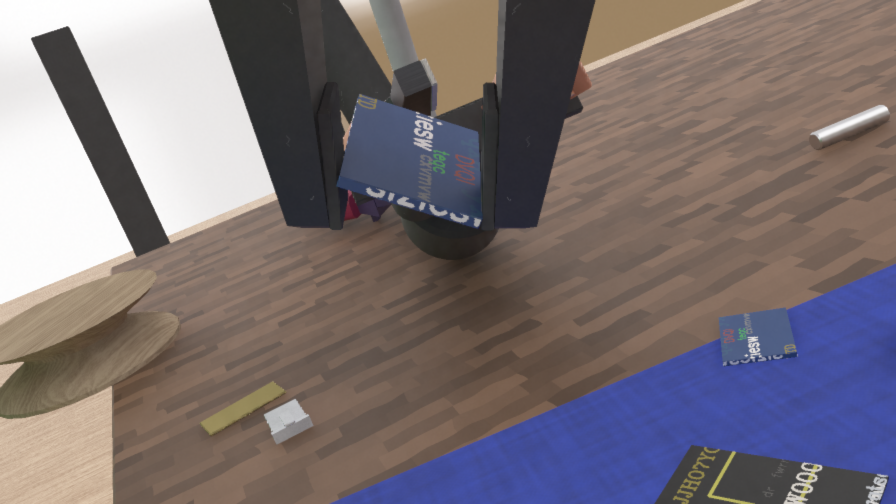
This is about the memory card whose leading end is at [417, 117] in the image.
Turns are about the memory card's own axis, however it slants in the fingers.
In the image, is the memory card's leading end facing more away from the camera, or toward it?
Away

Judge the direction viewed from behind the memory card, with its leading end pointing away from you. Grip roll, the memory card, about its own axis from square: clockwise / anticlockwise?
Clockwise

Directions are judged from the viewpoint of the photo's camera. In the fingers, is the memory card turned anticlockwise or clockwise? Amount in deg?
Clockwise, 19 deg
